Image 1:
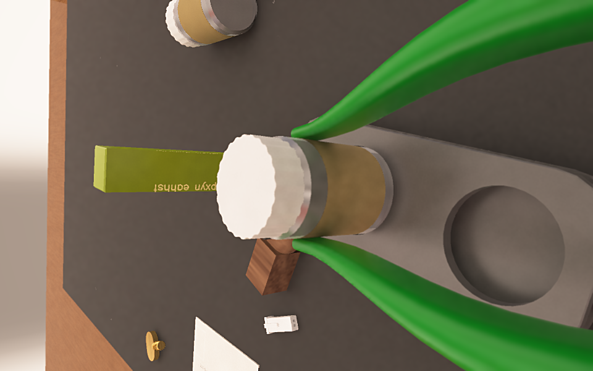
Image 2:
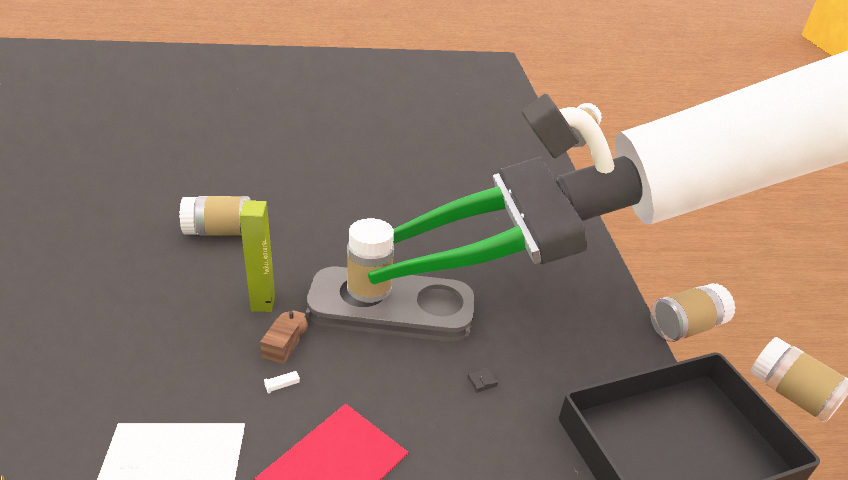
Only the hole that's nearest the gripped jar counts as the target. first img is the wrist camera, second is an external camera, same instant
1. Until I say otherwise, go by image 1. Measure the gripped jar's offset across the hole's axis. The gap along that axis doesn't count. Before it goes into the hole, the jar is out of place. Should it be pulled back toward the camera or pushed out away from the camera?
Pushed out
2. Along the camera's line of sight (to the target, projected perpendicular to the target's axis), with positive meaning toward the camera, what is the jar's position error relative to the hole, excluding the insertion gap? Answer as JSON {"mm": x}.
{"mm": 5.1}
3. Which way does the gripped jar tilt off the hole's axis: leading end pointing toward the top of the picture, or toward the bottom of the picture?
down
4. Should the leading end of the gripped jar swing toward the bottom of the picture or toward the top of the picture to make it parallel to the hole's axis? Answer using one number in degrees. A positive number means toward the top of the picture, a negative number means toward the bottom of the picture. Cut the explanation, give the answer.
+2
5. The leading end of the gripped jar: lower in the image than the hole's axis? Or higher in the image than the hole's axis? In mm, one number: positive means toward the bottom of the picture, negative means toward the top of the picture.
+0.1
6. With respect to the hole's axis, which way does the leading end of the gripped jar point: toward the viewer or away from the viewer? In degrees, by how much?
1° away
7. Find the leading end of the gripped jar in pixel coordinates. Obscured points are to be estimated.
[360, 190]
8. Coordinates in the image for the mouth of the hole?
[353, 190]
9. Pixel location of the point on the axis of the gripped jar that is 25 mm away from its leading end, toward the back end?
[318, 189]
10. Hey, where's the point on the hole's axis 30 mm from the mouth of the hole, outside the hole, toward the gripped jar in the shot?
[302, 190]
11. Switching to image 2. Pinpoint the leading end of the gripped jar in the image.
[369, 289]
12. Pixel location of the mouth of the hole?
[363, 291]
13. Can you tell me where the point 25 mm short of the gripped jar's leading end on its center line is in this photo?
[370, 266]
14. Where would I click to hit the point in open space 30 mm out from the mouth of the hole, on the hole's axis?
[363, 263]
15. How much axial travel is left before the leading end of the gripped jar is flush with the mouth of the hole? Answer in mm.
1.3 mm
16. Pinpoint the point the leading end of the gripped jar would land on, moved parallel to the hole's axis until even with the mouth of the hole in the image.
[369, 290]
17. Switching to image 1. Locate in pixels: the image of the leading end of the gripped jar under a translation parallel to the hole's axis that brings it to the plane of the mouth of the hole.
[362, 190]
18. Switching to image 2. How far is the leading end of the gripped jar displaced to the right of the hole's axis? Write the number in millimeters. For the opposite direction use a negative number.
+5.1
